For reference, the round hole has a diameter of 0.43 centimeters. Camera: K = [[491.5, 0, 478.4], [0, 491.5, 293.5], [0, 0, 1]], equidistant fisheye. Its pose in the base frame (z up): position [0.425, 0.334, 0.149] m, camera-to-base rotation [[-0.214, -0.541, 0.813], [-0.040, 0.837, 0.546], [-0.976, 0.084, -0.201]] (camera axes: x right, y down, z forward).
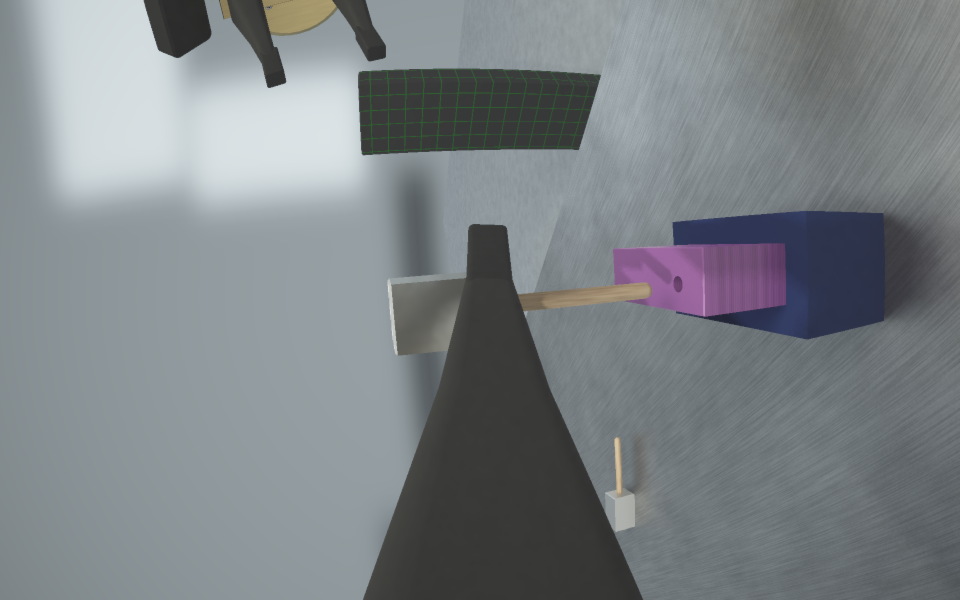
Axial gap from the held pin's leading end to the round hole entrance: 8.9 mm
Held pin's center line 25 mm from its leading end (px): (560, 298)
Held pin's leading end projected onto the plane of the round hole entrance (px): (679, 287)
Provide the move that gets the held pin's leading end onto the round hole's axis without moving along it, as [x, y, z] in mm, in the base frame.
[0.9, -0.3, 0.0]
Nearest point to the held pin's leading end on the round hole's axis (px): (649, 286)
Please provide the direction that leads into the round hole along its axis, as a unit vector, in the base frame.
[0.00, 0.00, -1.00]
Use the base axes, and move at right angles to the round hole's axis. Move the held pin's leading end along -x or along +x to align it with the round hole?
+x
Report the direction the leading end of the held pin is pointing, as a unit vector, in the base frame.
[0.00, -0.01, -1.00]
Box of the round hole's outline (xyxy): [673, 276, 682, 292]
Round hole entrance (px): (677, 284)
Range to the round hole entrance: 13.3 cm
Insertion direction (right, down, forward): [0.98, -0.08, 0.20]
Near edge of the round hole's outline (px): (682, 283)
